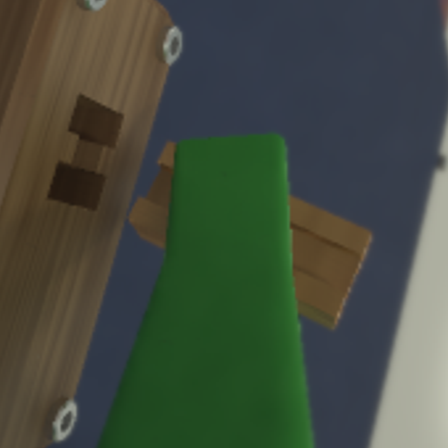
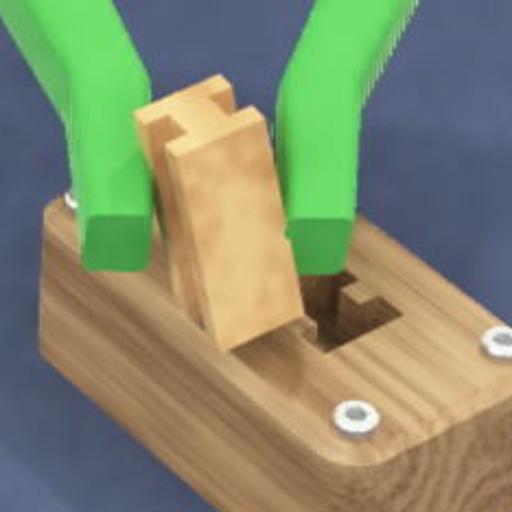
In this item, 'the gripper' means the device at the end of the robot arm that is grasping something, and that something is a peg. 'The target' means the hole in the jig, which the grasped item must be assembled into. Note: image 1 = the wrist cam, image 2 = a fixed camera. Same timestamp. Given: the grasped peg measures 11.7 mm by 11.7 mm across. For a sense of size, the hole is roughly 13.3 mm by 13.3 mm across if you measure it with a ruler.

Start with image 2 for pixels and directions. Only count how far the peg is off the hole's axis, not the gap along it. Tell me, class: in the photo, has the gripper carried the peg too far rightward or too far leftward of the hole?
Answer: It has carried it too far leftward.

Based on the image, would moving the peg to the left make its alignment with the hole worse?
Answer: Yes

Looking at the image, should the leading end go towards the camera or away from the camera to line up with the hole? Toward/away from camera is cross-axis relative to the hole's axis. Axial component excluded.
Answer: away

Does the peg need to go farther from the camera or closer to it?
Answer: Farther from the camera, by 7.9 mm.

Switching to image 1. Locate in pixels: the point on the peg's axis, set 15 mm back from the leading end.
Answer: [252, 236]

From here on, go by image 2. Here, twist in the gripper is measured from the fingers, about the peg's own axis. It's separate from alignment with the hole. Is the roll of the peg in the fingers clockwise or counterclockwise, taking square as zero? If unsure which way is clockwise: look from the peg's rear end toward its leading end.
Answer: counterclockwise

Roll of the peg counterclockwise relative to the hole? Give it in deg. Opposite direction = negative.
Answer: -12.4

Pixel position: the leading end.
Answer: [240, 310]

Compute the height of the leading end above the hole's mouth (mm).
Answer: 4.4

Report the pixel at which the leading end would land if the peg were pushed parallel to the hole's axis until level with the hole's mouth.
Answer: [238, 337]

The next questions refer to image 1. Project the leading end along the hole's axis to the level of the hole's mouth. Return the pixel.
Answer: [127, 183]

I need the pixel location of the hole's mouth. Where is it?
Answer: [88, 154]

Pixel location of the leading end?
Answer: [154, 190]

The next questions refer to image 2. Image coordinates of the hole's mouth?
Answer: [329, 306]

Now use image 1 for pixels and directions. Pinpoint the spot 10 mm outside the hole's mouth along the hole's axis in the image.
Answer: [157, 171]

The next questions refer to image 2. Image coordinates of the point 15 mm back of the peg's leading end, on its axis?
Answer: [219, 213]

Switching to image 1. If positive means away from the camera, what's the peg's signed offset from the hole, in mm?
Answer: +13.1 mm

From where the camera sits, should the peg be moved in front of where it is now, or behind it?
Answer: in front
